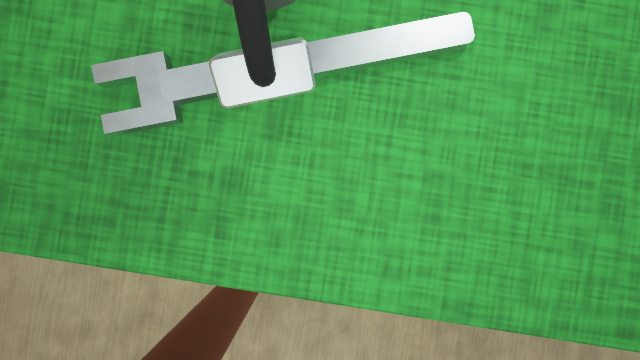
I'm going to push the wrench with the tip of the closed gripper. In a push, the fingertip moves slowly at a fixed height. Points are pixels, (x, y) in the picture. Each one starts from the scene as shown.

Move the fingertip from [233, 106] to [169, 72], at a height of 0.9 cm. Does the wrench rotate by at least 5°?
Yes

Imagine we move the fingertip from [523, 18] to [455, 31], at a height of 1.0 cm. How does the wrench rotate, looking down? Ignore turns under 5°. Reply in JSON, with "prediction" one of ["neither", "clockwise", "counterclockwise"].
{"prediction": "neither"}

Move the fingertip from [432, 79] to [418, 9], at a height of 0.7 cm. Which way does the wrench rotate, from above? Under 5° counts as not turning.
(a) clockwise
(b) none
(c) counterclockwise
c

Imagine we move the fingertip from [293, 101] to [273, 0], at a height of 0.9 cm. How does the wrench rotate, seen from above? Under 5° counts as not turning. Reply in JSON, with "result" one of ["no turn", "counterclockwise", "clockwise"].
{"result": "counterclockwise"}

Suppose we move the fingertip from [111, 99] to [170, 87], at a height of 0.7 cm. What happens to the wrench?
It slides along with almost no turn.

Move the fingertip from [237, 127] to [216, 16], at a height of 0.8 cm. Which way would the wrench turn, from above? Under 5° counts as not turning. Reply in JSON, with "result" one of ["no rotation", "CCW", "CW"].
{"result": "CW"}

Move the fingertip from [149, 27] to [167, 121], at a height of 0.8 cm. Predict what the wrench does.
It slides, and turns counterclockwise by about 20° (seen from above).
